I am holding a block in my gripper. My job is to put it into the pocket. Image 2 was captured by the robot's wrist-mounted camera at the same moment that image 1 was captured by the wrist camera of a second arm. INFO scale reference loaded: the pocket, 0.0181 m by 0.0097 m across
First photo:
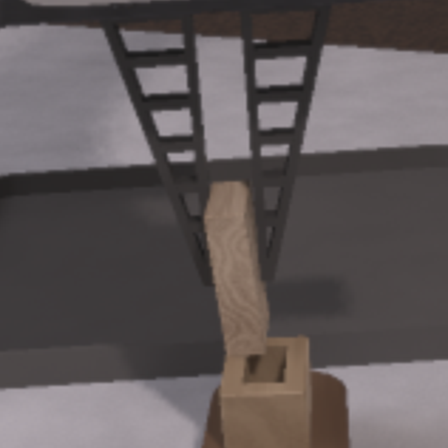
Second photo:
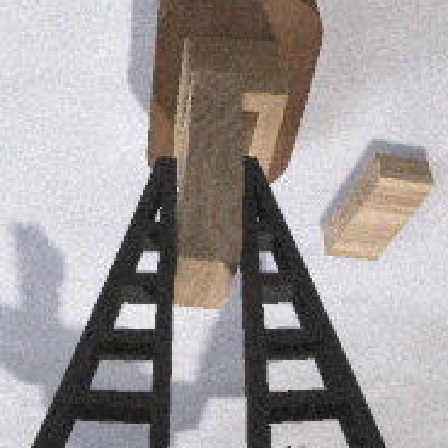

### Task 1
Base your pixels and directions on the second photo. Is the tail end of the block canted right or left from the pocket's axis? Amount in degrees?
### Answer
Left, 3 deg

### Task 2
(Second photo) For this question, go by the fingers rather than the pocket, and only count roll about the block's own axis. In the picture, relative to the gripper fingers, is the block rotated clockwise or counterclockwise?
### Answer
It's rotated clockwise.

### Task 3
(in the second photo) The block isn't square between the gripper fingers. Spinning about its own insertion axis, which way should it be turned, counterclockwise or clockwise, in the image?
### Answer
counterclockwise

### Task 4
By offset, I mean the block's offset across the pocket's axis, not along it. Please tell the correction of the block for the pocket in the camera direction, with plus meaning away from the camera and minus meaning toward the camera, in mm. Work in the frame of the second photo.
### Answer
+12.5 mm

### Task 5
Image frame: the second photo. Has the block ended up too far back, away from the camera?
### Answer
No

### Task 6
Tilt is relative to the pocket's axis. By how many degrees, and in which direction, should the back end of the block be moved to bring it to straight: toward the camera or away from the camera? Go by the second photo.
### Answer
6°, toward the camera

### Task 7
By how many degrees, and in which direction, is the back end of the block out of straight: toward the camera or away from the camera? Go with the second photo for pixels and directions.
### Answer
6°, away from the camera

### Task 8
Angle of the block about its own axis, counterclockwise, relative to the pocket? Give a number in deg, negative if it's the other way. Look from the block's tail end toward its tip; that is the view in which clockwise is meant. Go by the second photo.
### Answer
-1

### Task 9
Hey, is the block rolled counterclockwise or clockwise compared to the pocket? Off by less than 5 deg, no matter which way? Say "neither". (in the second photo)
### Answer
neither
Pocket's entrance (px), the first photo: (265, 364)
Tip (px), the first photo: (248, 336)
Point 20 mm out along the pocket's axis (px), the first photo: (259, 285)
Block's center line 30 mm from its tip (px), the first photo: (231, 226)
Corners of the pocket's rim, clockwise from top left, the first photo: (247, 347), (287, 345), (284, 382), (242, 383)
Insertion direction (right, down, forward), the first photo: [0.06, 0.88, 0.46]
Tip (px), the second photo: (212, 102)
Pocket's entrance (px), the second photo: (227, 143)
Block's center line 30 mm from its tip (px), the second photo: (204, 245)
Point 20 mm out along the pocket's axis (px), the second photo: (231, 223)
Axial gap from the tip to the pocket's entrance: 1.4 mm
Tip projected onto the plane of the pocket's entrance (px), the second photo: (211, 97)
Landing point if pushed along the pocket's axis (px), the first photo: (249, 341)

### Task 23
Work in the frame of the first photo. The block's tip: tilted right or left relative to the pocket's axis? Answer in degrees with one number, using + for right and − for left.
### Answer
3

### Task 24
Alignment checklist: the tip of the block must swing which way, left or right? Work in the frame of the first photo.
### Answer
left
